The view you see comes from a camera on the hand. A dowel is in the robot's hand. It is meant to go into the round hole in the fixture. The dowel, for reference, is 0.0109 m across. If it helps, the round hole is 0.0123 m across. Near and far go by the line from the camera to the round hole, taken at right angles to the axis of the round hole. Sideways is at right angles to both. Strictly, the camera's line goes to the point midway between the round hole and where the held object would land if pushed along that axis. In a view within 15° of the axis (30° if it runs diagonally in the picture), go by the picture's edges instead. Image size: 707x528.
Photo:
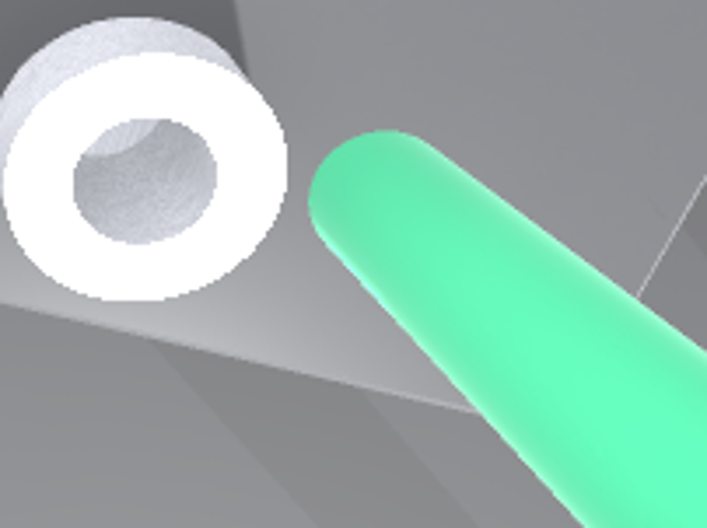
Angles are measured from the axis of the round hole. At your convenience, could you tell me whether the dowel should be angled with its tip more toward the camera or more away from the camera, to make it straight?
Toward
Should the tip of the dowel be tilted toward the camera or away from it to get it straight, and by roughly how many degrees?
Toward the camera, 8°
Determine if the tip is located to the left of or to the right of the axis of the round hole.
Right
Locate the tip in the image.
(380, 197)
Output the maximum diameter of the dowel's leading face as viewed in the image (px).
146 px
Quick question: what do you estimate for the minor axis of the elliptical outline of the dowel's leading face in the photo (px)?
128 px
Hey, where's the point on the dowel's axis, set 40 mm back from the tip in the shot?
(664, 455)
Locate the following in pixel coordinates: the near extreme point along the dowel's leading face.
(344, 142)
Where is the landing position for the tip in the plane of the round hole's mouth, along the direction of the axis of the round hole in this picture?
(346, 155)
